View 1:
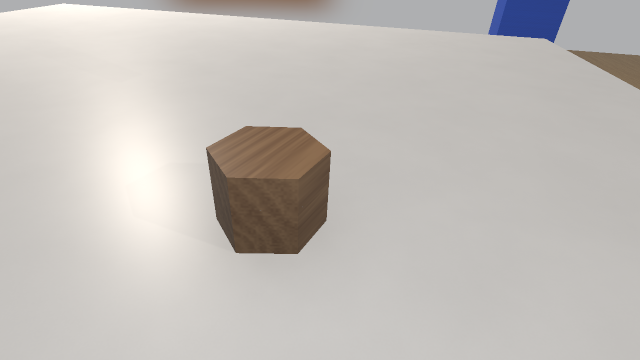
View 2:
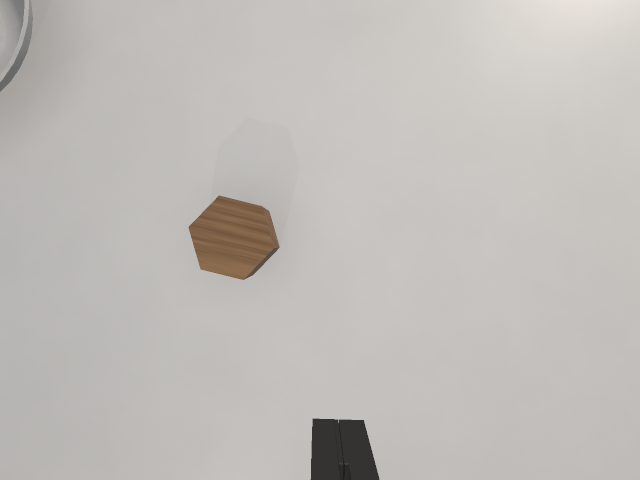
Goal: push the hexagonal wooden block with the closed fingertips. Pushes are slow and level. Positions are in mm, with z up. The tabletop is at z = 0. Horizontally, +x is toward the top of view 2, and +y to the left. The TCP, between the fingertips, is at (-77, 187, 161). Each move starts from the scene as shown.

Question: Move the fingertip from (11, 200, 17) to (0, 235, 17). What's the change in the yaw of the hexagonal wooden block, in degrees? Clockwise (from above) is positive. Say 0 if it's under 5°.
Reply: 0

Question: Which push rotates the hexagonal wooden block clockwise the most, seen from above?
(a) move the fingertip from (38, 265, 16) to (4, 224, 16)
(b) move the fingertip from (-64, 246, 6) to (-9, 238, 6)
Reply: (a)

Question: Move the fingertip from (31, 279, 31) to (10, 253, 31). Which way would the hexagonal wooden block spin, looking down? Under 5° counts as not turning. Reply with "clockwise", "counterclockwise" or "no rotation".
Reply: clockwise
